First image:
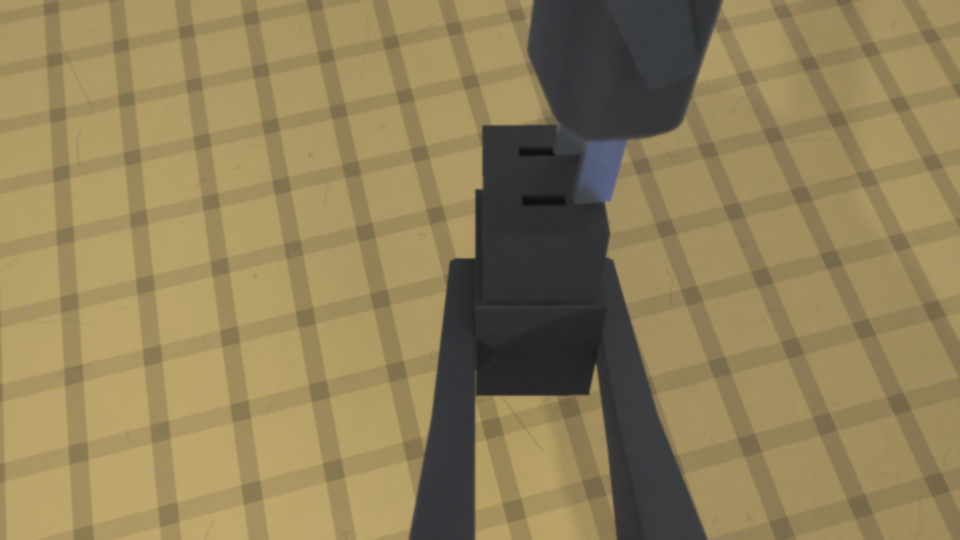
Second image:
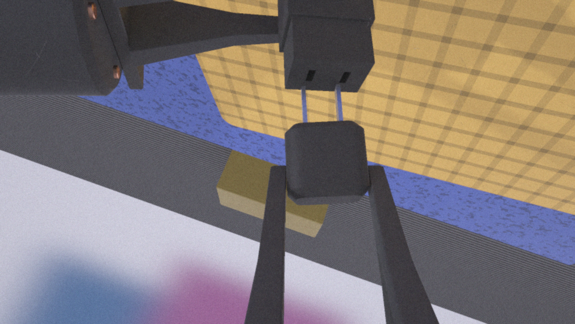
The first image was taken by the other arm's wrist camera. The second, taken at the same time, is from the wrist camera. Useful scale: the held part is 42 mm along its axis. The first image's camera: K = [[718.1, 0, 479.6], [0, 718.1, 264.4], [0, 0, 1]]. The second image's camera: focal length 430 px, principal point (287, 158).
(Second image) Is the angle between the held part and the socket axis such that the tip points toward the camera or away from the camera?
Toward
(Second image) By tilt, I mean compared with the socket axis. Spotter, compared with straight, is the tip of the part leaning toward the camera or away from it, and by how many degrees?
Toward the camera, 4°
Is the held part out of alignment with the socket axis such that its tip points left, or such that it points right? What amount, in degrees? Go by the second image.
0 degrees
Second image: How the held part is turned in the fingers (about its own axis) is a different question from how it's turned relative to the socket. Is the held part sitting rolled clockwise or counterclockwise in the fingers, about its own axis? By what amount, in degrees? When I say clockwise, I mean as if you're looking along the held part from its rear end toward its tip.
0 degrees
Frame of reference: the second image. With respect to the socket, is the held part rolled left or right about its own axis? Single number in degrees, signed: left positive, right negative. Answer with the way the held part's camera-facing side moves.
10
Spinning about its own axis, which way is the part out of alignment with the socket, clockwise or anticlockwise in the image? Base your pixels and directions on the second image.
It's out anticlockwise.
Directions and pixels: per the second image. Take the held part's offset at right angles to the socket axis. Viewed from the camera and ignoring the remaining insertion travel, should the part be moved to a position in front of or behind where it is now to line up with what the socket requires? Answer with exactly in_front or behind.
in_front
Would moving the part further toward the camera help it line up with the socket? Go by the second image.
Yes
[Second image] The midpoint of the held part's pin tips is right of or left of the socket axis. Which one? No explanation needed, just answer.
Left
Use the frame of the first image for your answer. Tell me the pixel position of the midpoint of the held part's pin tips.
(580, 176)
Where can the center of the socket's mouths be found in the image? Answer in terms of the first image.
(541, 175)
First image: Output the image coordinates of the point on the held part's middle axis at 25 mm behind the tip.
(610, 43)
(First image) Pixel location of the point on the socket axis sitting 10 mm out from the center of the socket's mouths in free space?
(545, 128)
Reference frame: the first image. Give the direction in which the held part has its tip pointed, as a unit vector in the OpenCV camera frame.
[-0.07, 0.68, 0.73]
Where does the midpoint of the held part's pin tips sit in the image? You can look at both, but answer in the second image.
(320, 88)
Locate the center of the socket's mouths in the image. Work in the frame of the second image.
(327, 76)
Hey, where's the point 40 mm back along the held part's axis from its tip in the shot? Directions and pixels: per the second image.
(327, 193)
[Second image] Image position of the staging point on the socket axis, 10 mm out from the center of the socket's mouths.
(329, 101)
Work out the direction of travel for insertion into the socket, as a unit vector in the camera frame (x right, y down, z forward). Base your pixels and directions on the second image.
[-0.03, -0.93, 0.36]
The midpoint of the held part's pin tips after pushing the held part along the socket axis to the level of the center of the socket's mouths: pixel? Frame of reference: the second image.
(319, 85)
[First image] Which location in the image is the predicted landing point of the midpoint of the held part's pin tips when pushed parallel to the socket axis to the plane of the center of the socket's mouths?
(580, 180)
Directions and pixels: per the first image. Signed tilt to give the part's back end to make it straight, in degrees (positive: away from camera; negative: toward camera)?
-2°
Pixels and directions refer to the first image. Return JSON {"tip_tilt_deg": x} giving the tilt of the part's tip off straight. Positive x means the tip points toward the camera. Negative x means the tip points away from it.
{"tip_tilt_deg": 2}
